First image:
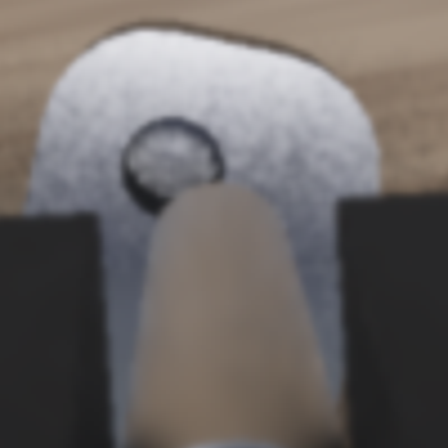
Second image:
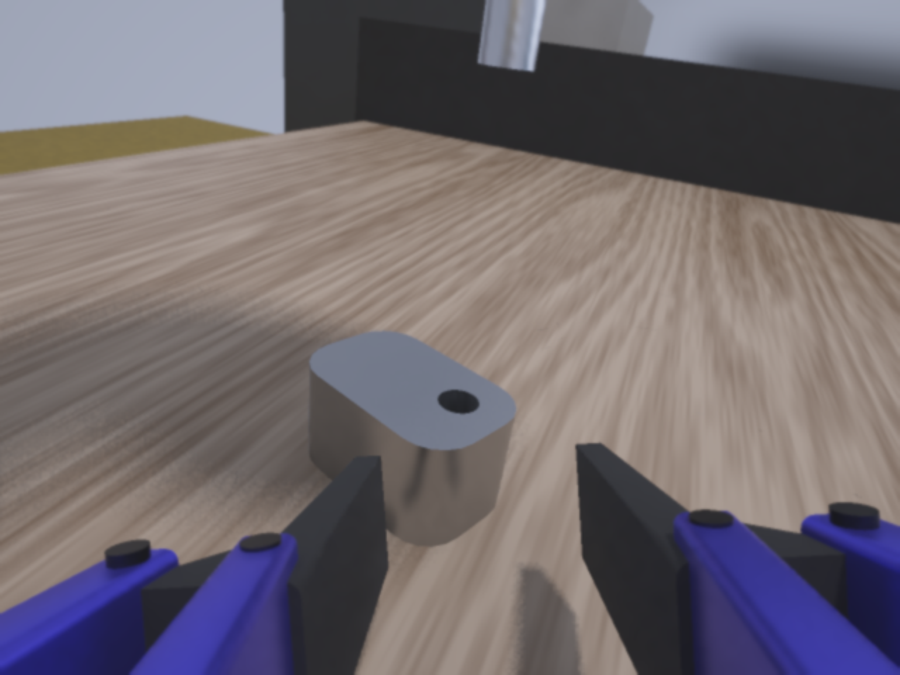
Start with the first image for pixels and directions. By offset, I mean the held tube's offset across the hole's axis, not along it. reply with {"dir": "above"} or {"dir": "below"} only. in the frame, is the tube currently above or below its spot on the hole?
{"dir": "above"}
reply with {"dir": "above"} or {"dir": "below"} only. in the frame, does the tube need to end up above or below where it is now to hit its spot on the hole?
{"dir": "below"}
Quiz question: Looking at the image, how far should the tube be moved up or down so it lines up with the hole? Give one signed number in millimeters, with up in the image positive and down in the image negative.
-1.2 mm
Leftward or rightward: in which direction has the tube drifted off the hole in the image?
Rightward
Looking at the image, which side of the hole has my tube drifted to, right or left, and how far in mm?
Right, 4.1 mm
